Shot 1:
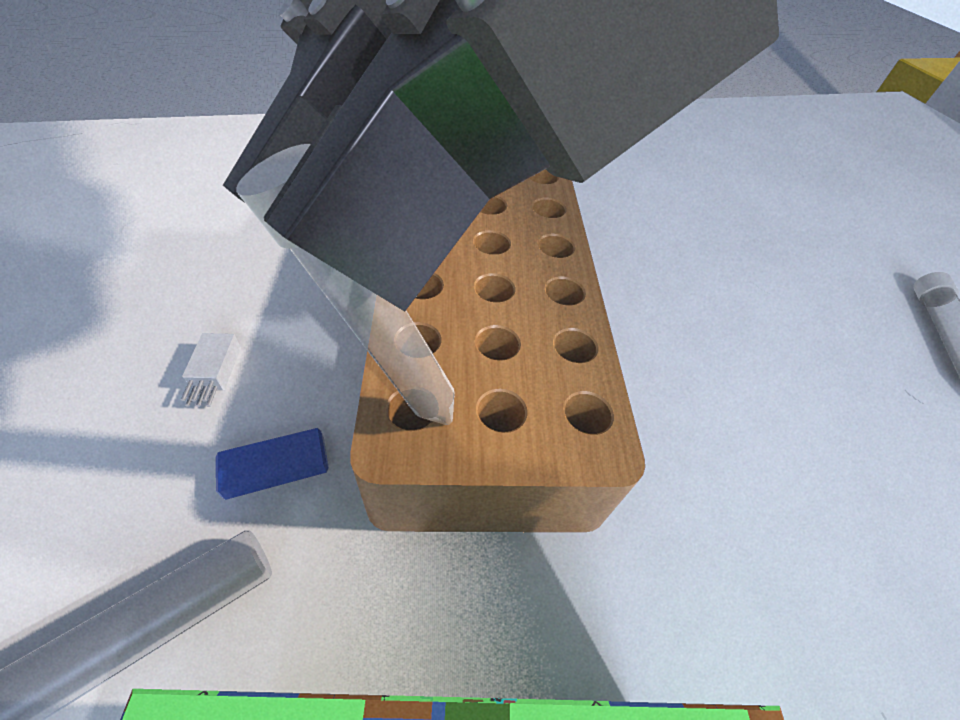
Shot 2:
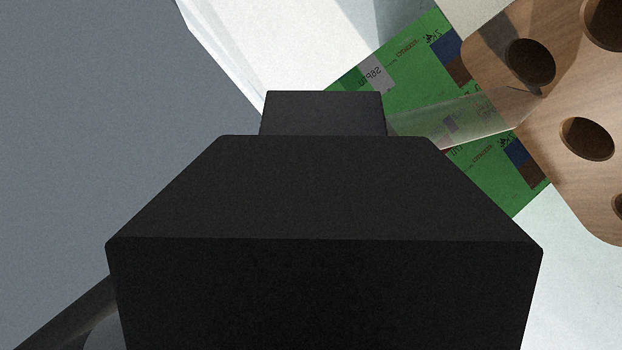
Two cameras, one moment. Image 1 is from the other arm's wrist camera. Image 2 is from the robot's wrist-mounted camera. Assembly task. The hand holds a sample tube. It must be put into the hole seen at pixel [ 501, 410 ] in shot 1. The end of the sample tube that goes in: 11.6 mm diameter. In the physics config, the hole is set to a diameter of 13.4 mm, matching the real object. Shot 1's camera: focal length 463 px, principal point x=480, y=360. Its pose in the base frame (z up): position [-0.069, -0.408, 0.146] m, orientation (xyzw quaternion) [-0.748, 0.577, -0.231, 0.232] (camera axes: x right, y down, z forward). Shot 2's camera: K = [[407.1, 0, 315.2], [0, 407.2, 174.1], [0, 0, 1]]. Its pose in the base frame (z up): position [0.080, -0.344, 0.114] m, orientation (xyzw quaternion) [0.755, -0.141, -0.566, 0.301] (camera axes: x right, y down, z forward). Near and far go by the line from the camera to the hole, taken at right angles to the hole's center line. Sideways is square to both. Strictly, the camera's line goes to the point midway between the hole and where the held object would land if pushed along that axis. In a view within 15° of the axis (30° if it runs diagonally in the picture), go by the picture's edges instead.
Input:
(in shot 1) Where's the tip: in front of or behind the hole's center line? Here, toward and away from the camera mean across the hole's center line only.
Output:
In front

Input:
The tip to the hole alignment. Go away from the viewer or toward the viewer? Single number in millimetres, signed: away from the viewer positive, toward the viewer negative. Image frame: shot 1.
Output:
6.0

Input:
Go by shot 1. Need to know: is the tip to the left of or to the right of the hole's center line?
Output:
Left

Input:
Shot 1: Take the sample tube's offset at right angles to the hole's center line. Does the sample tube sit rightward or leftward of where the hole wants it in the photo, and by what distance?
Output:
Leftward, 14.4 mm

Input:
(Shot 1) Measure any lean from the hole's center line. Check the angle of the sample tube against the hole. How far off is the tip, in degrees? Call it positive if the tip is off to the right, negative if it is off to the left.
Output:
+22°

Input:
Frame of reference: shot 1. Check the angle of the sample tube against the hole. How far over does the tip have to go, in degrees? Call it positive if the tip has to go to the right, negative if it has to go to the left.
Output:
-22°

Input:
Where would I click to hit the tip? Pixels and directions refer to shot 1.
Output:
x=447, y=420

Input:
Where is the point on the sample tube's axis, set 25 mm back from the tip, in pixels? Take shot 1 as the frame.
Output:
x=409, y=363

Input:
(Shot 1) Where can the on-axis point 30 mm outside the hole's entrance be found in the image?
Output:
x=516, y=340

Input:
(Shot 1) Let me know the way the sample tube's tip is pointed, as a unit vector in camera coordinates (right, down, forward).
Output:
[0.31, 0.62, 0.72]

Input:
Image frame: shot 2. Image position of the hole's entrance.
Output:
x=585, y=139

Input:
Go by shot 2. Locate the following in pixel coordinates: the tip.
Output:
x=538, y=98

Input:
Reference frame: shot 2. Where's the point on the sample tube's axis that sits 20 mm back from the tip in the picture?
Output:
x=475, y=116

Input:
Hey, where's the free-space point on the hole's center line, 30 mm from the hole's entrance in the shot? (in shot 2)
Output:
x=506, y=212

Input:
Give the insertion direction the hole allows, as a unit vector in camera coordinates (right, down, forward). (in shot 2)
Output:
[0.77, -0.61, 0.18]

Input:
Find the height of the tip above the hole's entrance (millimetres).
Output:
0.7 mm

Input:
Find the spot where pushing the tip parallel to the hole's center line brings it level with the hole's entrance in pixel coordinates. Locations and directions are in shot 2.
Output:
x=540, y=97

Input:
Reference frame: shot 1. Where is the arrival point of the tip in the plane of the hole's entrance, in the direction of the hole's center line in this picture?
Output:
x=447, y=421

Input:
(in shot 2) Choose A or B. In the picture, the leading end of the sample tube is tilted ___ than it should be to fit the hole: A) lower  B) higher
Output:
A

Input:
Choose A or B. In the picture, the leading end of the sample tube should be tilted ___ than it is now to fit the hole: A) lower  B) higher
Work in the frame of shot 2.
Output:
B
